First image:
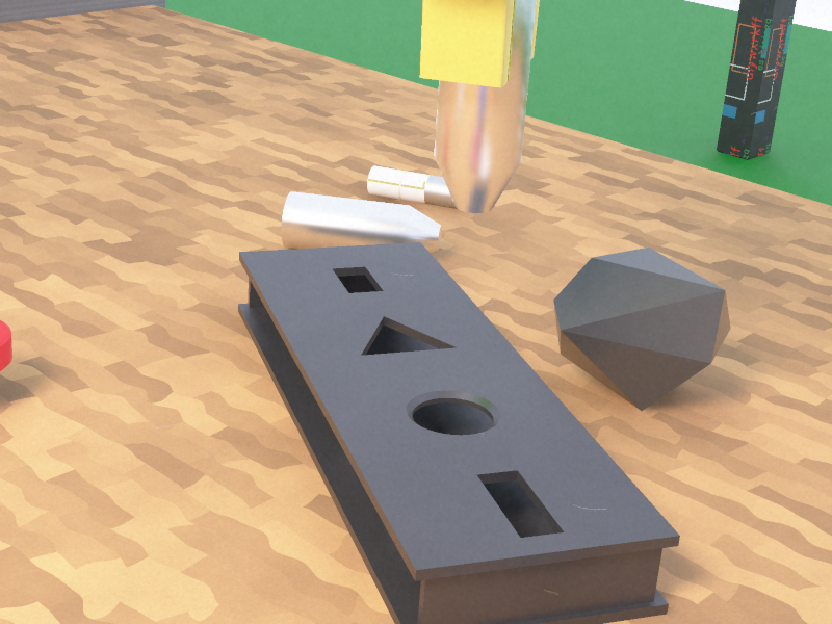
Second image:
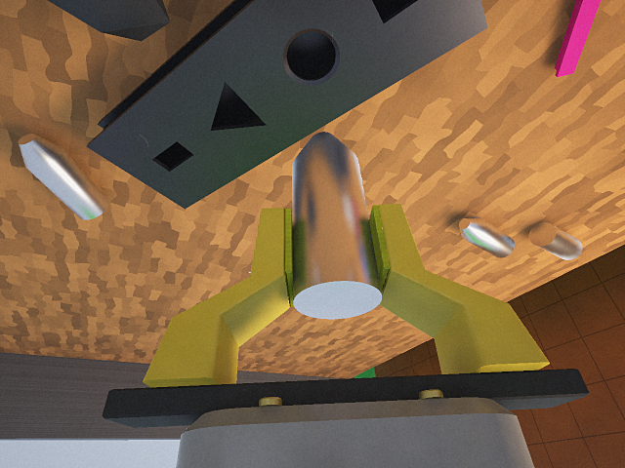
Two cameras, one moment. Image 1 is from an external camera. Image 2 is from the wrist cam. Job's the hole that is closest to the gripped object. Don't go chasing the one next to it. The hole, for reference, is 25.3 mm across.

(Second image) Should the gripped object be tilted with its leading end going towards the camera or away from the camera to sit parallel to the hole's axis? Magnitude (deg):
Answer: away, 1 degree
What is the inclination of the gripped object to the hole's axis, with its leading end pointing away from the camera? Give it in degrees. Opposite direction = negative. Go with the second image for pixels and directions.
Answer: -1
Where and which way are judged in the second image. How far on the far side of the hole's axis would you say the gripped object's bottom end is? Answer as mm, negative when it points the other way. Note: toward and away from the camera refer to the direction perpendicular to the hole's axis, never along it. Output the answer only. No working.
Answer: -0.8
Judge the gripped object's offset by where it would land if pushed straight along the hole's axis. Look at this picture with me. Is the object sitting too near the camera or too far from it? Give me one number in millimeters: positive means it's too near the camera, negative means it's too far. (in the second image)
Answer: +0.8 mm
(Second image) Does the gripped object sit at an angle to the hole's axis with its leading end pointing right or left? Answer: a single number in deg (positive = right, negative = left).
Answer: 1
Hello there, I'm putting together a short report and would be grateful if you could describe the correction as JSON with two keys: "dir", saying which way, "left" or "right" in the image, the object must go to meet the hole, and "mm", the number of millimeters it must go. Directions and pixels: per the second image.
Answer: {"dir": "left", "mm": 1.1}
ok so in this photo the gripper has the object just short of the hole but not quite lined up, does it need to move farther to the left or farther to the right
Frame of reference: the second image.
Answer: farther to the left
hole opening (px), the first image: (453, 412)
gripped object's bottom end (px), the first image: (473, 207)
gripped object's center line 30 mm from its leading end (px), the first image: (481, 105)
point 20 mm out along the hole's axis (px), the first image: (458, 353)
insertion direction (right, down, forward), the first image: [-0.07, 0.91, 0.40]
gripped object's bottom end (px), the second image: (323, 143)
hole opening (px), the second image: (311, 59)
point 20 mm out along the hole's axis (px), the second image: (313, 80)
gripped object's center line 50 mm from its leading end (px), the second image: (332, 248)
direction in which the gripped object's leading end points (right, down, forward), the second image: [-0.04, -0.81, 0.58]
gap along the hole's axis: 67.6 mm
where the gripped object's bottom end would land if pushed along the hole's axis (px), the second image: (313, 57)
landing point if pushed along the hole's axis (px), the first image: (455, 414)
